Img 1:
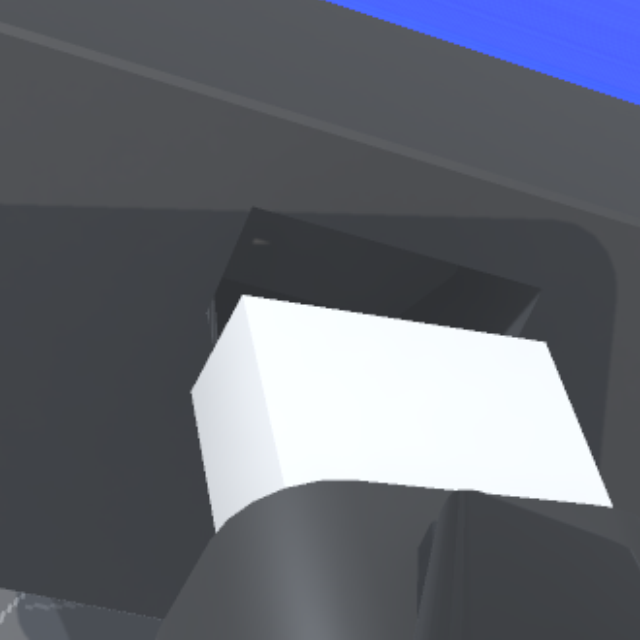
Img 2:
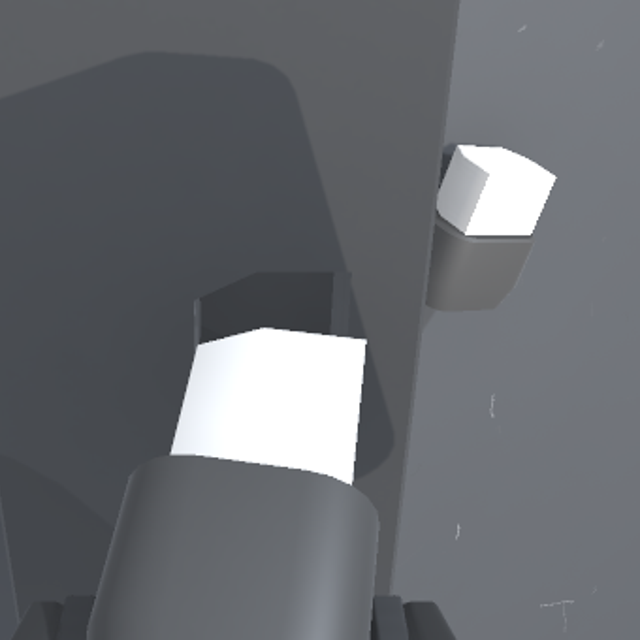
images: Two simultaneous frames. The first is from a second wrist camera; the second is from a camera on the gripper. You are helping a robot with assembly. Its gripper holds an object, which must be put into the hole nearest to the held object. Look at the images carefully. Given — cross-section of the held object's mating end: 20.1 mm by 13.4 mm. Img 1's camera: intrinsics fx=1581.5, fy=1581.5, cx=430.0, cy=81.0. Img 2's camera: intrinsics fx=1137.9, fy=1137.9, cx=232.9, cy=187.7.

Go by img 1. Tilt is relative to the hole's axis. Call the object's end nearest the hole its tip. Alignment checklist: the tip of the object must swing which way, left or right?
right
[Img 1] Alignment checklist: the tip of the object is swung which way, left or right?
left
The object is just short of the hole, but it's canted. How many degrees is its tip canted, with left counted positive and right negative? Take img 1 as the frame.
+2.8°
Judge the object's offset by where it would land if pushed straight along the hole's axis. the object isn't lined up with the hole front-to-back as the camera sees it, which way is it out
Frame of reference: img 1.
forward, toward the camera
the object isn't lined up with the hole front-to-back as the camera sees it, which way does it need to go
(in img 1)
back, away from the camera
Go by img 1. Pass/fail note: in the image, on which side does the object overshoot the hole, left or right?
Left
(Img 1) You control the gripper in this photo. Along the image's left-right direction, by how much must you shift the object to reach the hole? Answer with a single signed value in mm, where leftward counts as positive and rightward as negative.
-1.3 mm
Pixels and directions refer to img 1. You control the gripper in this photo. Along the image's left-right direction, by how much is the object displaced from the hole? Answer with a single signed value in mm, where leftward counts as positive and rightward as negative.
+1.3 mm
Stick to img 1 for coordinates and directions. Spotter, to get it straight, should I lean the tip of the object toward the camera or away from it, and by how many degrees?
Away from the camera, 13.3°
